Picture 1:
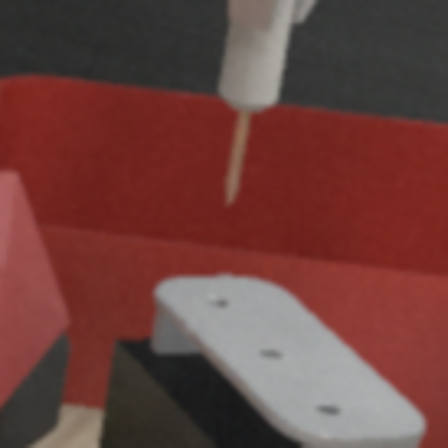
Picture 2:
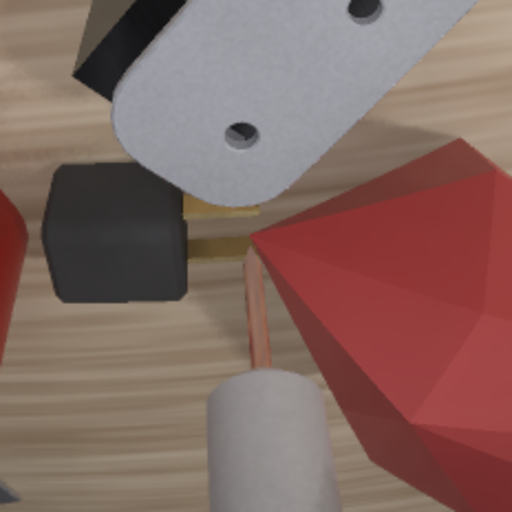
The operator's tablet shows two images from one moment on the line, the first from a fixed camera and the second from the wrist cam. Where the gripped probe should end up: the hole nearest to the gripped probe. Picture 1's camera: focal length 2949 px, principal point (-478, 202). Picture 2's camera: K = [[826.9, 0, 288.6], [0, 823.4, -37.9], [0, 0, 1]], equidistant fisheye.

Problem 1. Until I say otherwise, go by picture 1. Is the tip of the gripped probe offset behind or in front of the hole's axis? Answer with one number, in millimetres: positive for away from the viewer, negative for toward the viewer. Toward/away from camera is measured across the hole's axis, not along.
0.4
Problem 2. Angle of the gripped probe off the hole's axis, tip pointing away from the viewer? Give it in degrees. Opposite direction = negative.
0
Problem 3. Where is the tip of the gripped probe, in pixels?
(228, 203)
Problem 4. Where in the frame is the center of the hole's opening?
(216, 301)
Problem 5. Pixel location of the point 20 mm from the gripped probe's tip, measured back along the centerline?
(246, 103)
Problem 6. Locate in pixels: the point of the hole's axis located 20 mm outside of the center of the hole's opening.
(233, 204)
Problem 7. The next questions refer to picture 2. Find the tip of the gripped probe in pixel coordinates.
(250, 247)
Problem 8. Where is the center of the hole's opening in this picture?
(241, 137)
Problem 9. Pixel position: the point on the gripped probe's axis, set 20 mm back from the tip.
(263, 391)
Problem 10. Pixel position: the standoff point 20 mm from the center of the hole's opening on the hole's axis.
(250, 241)
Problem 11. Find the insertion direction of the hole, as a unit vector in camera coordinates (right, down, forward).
[-0.09, -0.39, 0.92]
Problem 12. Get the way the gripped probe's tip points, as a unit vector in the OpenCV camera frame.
[-0.09, -0.38, 0.92]
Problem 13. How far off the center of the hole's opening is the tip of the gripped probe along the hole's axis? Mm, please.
19.8 mm
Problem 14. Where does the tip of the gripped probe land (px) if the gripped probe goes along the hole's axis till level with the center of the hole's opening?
(241, 143)
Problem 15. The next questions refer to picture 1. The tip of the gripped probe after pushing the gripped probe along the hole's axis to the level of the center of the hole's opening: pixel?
(212, 300)
